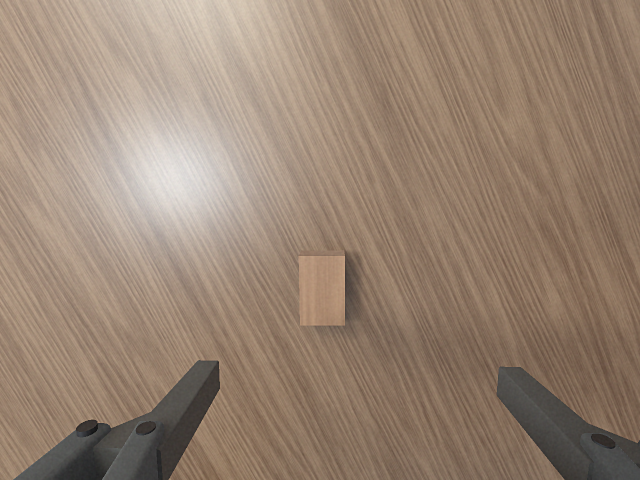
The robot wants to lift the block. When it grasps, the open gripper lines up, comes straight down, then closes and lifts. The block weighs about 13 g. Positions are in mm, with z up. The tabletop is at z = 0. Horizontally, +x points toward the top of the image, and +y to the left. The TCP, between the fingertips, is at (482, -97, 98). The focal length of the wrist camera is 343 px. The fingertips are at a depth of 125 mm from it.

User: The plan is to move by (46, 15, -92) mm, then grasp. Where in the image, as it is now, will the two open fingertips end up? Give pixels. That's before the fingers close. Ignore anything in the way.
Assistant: (239, 225) and (404, 227)

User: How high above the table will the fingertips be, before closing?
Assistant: 5 mm

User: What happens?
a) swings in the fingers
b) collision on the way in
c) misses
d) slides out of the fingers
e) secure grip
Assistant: c
